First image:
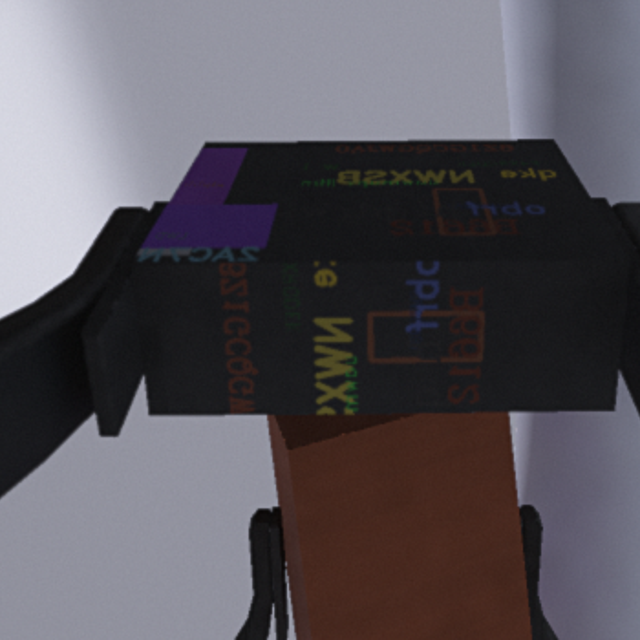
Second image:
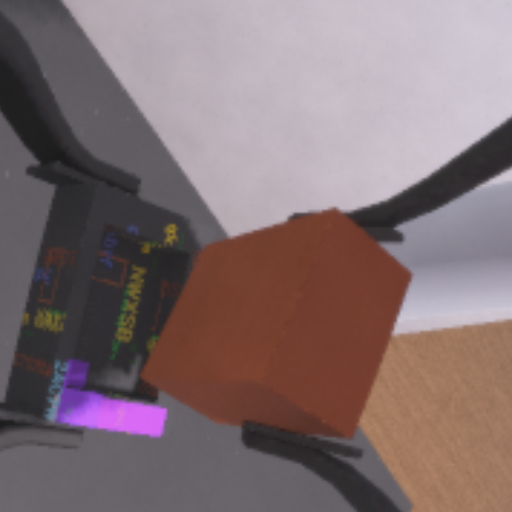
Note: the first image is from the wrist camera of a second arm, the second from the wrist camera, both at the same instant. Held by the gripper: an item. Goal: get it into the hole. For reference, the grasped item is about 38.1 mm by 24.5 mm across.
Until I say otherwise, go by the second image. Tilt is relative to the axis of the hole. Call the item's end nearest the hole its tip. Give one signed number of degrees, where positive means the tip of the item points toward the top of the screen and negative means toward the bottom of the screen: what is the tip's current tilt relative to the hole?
-7
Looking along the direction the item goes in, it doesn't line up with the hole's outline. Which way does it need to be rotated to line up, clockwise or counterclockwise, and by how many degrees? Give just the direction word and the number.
counterclockwise 18
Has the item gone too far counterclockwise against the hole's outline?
No
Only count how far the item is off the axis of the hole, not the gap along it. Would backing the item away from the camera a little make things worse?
Yes
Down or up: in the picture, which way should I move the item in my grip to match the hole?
up
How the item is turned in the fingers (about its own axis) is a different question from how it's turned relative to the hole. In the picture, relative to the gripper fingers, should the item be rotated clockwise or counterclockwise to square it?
It should be rotated counterclockwise.
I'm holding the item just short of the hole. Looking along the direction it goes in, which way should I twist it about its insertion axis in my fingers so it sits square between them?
Counterclockwise
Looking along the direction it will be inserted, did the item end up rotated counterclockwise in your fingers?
No
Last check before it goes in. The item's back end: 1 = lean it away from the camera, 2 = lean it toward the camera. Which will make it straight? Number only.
1
